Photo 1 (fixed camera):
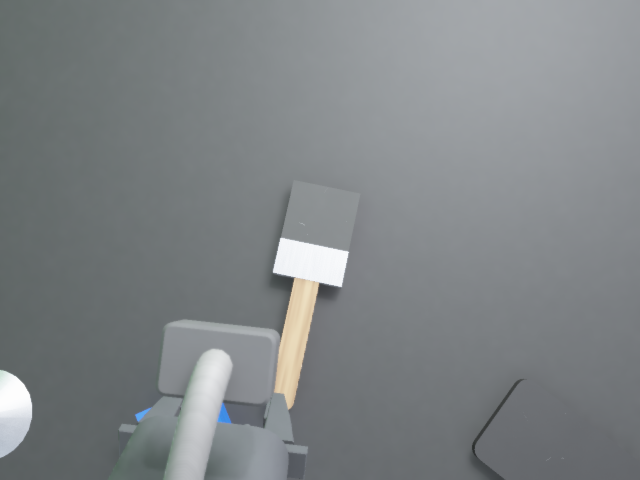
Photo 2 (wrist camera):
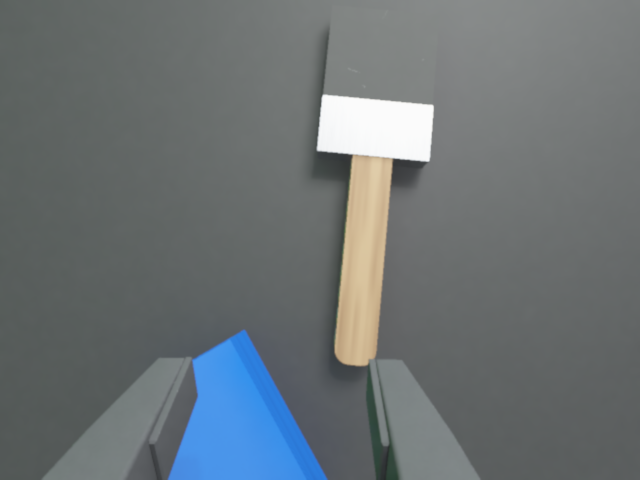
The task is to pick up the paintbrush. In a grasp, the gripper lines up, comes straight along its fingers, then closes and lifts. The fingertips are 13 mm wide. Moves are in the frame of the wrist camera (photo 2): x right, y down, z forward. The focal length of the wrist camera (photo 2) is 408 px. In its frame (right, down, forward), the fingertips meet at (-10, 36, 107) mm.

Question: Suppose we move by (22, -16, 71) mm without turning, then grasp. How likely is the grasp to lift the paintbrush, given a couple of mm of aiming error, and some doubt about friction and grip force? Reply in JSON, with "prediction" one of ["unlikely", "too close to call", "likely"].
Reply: {"prediction": "too close to call"}
